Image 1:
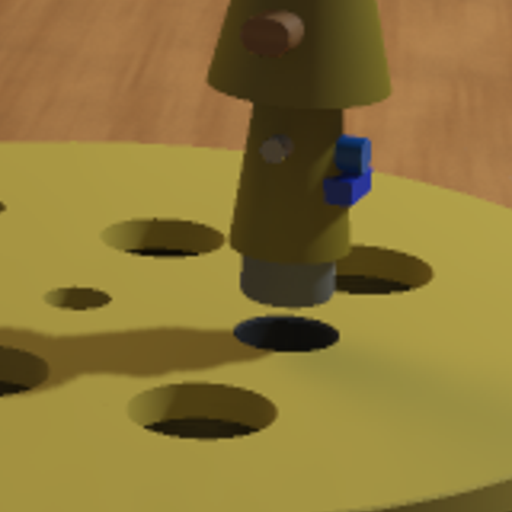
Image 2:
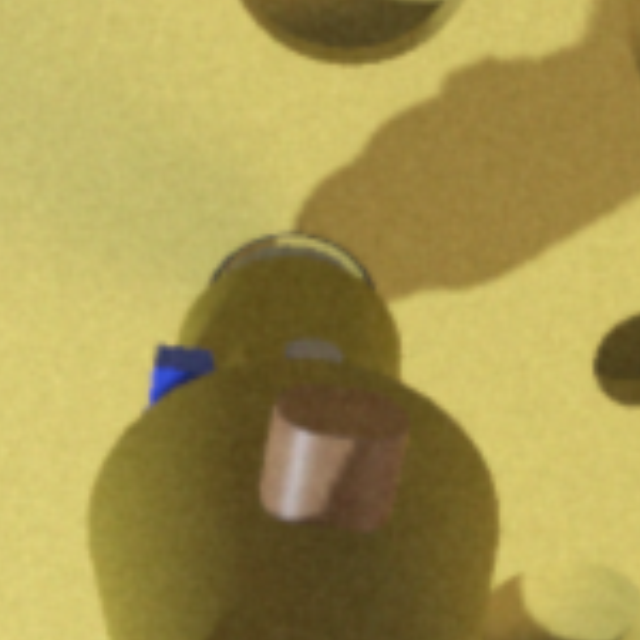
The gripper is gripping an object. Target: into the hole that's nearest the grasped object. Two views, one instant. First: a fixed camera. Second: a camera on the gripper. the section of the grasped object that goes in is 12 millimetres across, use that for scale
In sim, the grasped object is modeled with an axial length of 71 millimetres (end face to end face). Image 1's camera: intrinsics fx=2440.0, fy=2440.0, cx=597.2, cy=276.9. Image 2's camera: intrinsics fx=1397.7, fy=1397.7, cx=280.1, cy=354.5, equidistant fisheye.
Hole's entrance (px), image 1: [286, 333]
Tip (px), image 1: [286, 293]
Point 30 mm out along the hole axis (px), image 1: [298, 110]
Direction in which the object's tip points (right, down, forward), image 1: [-0.10, 0.94, 0.31]
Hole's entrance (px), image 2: [290, 314]
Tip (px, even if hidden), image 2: [287, 316]
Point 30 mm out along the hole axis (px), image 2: [301, 541]
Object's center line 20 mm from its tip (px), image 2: [291, 466]
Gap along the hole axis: 7 mm
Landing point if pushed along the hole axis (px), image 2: [285, 277]
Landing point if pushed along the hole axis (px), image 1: [284, 342]

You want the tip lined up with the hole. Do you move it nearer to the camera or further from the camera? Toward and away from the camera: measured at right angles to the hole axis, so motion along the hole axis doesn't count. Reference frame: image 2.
Further

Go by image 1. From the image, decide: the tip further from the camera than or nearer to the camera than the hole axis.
Nearer

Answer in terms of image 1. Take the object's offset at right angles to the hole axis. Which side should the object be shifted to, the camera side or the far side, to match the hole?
The far side, 3 mm.
